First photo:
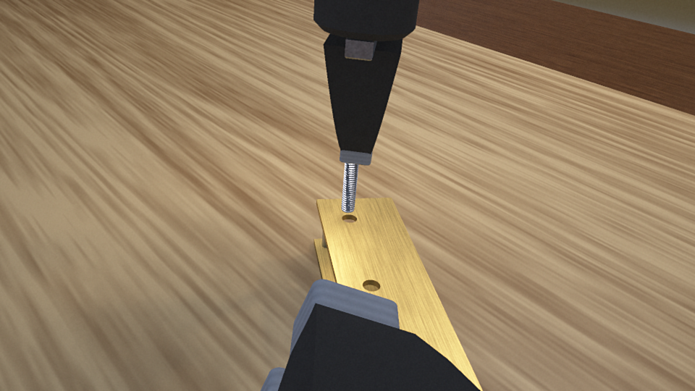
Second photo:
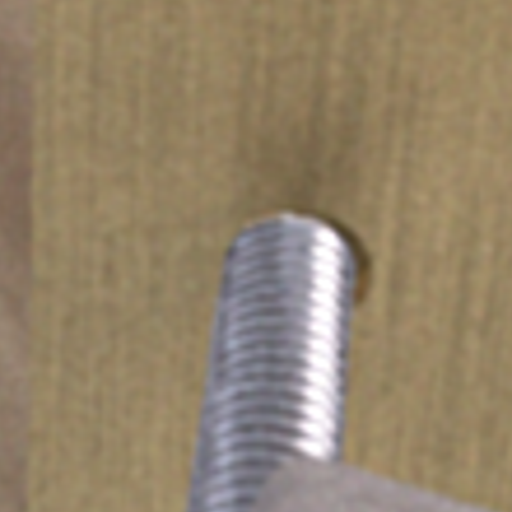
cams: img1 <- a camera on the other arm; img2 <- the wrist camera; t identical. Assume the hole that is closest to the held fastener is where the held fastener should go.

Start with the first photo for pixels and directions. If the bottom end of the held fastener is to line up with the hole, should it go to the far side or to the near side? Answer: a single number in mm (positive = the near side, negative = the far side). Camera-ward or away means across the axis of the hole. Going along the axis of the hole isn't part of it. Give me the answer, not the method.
2.3

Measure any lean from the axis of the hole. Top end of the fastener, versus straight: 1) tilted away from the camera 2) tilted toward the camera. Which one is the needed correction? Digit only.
1

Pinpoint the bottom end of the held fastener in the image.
(347, 209)

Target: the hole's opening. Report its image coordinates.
(349, 218)

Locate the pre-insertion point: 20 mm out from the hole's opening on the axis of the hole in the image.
(353, 179)

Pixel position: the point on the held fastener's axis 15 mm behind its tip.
(350, 180)

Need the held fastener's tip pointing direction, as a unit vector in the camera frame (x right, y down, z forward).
[-0.08, 0.84, 0.53]

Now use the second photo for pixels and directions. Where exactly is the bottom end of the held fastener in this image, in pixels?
(288, 265)

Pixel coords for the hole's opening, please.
(301, 270)

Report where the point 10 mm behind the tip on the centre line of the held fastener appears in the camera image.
(273, 408)

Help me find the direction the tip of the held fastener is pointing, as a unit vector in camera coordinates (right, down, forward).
[0.02, -0.55, 0.83]

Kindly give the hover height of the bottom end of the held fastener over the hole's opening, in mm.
3.2

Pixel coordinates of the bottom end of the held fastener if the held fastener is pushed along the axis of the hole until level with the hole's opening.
(292, 225)

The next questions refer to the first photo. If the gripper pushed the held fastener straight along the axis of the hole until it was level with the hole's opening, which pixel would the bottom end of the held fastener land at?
(347, 215)
